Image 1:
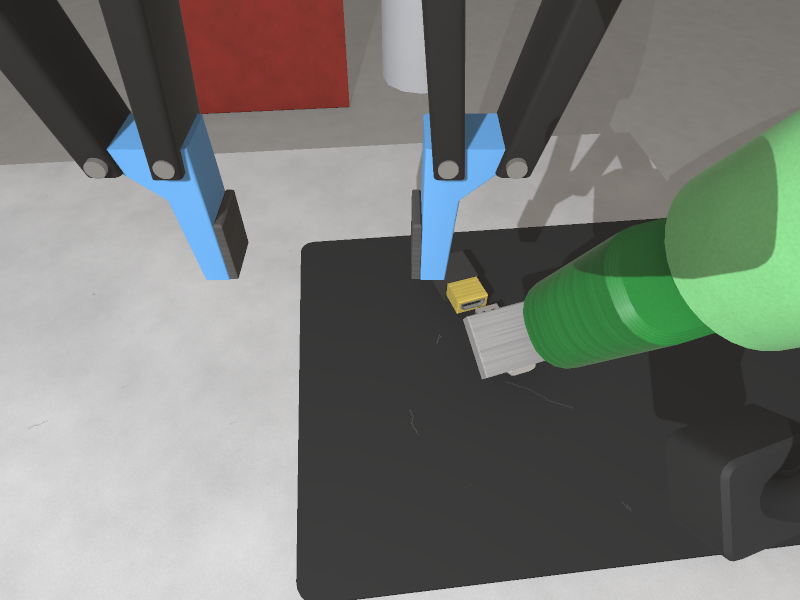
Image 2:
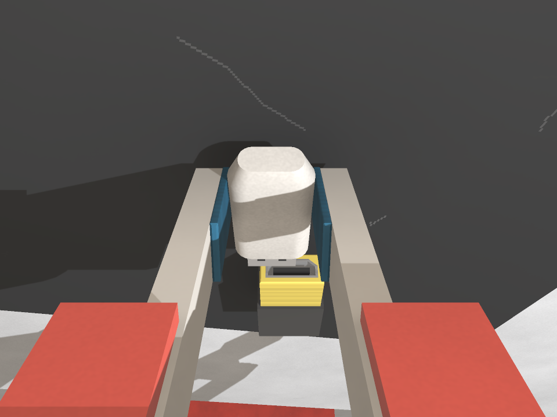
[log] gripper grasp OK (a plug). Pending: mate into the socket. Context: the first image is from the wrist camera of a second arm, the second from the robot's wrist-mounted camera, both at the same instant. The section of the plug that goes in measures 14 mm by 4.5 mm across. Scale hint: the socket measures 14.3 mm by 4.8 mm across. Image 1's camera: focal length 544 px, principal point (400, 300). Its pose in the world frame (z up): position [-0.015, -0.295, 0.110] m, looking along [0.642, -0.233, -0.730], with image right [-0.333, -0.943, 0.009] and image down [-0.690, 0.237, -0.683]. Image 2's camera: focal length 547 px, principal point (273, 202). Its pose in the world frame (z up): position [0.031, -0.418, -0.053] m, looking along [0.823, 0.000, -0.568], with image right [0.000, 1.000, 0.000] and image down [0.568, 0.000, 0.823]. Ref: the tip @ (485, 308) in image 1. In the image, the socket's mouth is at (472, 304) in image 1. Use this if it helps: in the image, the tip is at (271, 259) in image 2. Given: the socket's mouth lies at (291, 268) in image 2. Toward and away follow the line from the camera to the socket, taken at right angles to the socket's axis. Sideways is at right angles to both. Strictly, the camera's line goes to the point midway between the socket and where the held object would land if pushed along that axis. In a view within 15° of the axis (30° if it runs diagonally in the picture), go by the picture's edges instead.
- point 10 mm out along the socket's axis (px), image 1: (479, 316)
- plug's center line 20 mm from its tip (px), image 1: (500, 332)
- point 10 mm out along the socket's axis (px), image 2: (292, 252)
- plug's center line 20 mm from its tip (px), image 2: (271, 223)
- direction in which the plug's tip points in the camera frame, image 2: [0.00, 0.57, 0.82]
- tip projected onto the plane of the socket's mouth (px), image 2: (271, 267)
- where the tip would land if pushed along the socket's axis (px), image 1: (481, 302)
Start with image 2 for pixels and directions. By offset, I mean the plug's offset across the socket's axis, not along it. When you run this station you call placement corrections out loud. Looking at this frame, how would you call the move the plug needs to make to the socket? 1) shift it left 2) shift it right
2
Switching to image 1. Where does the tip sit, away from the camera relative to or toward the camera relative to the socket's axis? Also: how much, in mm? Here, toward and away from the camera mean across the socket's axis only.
3 mm away
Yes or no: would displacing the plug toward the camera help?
Yes
